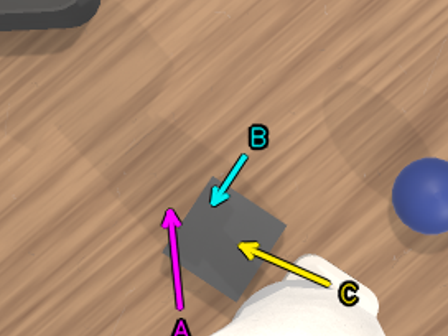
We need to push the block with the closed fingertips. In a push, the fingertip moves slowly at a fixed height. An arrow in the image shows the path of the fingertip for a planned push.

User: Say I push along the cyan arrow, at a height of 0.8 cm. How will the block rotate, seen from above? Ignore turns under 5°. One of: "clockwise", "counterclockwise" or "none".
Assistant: counterclockwise
